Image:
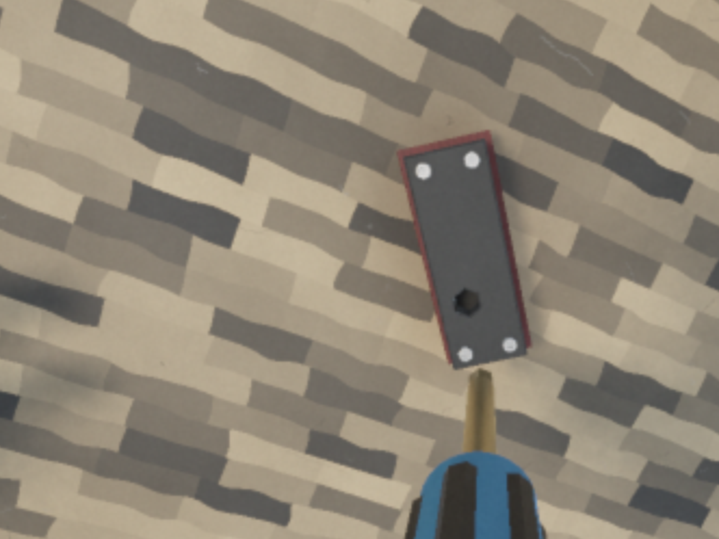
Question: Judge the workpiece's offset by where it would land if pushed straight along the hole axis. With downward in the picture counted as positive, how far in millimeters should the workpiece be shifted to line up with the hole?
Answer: -24 mm

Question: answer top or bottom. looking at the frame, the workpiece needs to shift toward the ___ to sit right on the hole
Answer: top

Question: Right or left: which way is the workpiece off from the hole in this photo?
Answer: It's off to the right.

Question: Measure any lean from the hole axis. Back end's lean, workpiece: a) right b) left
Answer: b

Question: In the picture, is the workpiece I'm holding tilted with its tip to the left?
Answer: No

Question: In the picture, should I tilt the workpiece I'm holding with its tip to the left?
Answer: Yes
